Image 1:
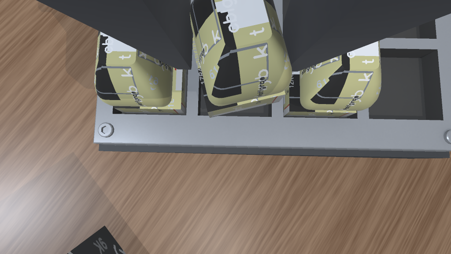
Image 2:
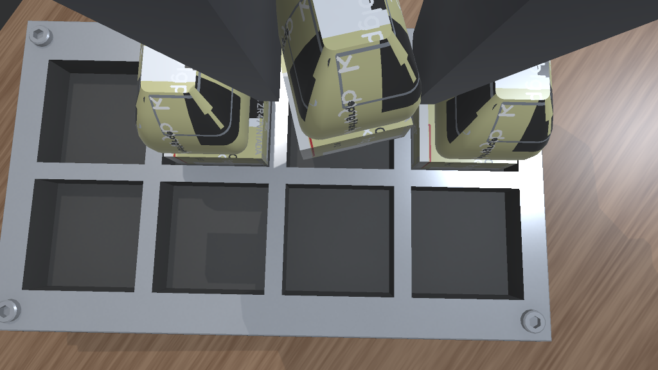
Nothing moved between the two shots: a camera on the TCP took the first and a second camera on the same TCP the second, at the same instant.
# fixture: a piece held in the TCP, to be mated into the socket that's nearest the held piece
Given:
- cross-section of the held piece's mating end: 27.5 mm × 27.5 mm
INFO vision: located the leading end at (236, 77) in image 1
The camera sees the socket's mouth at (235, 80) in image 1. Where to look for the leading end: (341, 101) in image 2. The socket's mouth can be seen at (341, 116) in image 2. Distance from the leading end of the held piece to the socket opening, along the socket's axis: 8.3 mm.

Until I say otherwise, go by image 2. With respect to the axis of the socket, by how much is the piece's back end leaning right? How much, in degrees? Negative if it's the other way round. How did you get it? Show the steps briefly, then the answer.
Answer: Leading end at (341, 101)
30 mm back along its center line: (346, 47)
If it were straight, that would be at (346, 47)
The difference has a component of 0.3 px left
At about 5.11 px/mm, that's 0.3 / 5.11 = 0.1 mm
Its back end leans asin(0.1 / 30) = 0° that way
Final answer: 0
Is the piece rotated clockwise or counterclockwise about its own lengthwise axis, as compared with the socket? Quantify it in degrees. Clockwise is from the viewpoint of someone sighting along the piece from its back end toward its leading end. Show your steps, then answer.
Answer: Across its leading end, its midline runs from (295, 112) to (388, 91)
Matched to the socket, that would run from (294, 100) to (389, 102)
So it's rolled about 14° counterclockwise
Final answer: Counterclockwise, 14 degrees
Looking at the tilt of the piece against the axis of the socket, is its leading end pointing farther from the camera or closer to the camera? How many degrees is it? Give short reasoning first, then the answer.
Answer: If it were straight, the piece would be seen about 20° from end-on
It's seen about 20° from end-on
Its back end leans 20 - 20 = 0°
Final answer: 0 degrees
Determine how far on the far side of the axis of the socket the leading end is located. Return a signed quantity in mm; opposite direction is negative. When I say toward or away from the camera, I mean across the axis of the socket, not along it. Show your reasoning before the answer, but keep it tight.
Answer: Image 2: leading end at (341, 101), socket at (341, 116)
Image 1: leading end at (236, 77), socket at (235, 80)
Let g be the gap along the axis, d the offset away from image 2's camera, and s the offset to the right in image 2
s ≈ -0.2 mm
In image 2 it looks 3.9 mm out along the axis: 0.31 g + 0.95 d = 3.9
In image 1 it looks 1.2 mm out along the axis: 0.31 g - 0.95 d - 0.01 s = 1.2
Solving: g = 8.2 mm, d = 1.4 mm
Final answer: 1.4
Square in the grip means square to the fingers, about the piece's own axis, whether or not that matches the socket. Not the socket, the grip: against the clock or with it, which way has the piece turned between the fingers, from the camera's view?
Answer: against
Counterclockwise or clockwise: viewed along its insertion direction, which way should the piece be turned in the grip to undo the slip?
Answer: It should be turned clockwise in the grip.
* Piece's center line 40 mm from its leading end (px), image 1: (241, 24)
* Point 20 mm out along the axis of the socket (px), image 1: (237, 62)
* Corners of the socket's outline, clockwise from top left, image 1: (200, 44), (271, 46), (271, 116), (197, 115)
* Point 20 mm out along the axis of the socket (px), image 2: (343, 90)
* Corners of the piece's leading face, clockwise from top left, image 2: (284, 67), (376, 47), (400, 136), (305, 157)
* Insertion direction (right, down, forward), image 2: [0.00, 0.12, 0.99]
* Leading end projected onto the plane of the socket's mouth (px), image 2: (341, 111)
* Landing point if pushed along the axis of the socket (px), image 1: (235, 83)
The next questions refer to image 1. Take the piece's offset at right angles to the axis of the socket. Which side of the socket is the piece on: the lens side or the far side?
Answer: the lens side
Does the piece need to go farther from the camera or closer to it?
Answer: Farther from the camera, by 1.4 mm.
